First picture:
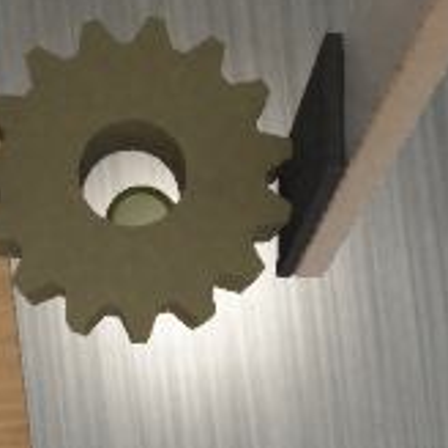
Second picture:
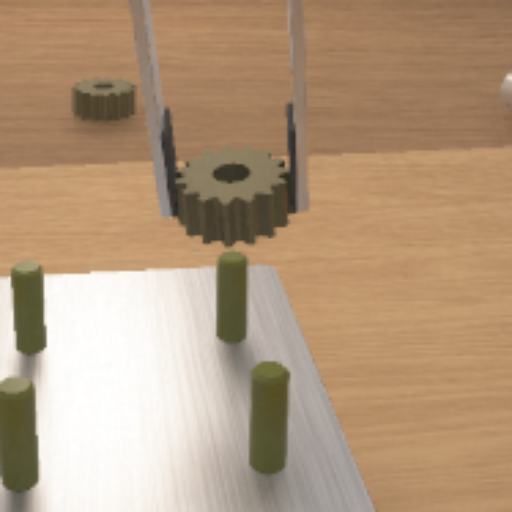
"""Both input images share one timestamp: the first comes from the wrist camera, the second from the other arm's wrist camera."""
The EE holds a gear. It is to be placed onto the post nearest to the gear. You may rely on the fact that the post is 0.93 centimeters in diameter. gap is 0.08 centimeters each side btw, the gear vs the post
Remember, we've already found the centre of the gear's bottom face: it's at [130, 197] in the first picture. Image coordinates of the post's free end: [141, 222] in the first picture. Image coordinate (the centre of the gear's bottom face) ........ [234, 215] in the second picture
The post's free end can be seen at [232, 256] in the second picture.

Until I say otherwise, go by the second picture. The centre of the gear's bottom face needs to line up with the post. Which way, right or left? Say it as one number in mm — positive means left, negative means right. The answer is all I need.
0.4
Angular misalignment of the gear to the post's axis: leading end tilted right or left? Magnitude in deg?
right, 4 degrees
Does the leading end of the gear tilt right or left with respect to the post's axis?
right
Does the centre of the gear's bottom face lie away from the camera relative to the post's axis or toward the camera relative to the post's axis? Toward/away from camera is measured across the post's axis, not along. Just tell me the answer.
toward
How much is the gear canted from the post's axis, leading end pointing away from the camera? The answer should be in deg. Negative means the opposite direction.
8
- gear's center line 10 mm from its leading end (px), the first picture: [131, 180]
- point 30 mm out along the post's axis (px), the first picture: [122, 217]
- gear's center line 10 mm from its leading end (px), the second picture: [232, 185]
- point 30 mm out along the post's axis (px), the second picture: [234, 161]
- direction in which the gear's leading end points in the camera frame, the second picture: [0.09, 0.89, 0.44]
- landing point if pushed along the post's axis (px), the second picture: [234, 260]
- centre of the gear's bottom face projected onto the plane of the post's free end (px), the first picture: [138, 202]
